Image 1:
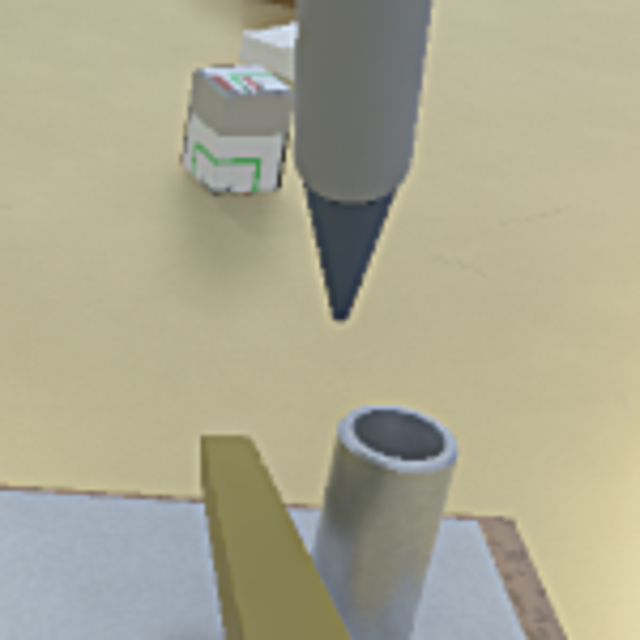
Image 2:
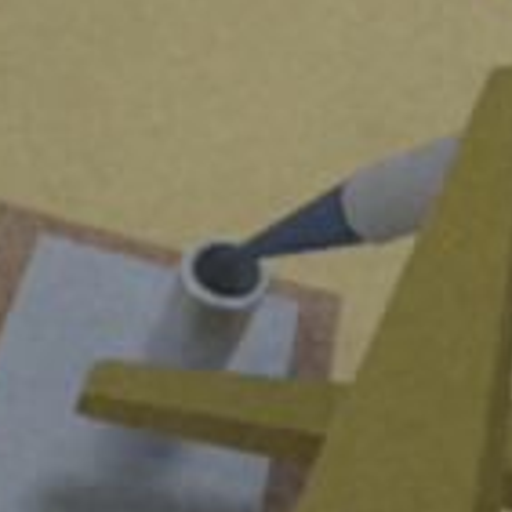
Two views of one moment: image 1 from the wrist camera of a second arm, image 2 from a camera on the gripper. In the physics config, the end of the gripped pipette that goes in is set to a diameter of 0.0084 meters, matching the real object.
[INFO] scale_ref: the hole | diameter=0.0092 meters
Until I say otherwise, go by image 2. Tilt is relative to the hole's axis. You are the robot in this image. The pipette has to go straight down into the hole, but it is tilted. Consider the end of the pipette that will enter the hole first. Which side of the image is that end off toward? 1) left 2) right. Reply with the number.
1

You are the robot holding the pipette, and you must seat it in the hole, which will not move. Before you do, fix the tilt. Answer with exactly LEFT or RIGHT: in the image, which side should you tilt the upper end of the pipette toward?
LEFT

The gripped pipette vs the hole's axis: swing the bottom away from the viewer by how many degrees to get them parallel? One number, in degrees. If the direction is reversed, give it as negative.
-8

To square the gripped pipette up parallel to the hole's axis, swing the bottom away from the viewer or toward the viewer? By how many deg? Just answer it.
8° toward

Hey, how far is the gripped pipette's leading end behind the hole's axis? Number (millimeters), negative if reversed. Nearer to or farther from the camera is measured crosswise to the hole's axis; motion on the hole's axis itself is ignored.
-7.8

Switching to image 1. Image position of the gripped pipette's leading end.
[340, 315]

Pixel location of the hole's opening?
[399, 434]

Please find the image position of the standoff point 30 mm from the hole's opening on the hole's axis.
[467, 143]

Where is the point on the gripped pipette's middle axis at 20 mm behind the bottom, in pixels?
[350, 180]

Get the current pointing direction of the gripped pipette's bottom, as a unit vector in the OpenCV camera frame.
[0.06, 0.51, 0.86]

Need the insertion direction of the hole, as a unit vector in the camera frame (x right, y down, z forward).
[-0.12, 0.86, 0.50]

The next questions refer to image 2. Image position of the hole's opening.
[227, 270]

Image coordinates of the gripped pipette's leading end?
[232, 256]

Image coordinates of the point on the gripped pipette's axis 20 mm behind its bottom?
[351, 213]

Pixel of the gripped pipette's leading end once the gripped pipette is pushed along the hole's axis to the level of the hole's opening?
[204, 312]

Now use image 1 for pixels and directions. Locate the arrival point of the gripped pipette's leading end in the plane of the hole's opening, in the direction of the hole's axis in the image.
[319, 420]
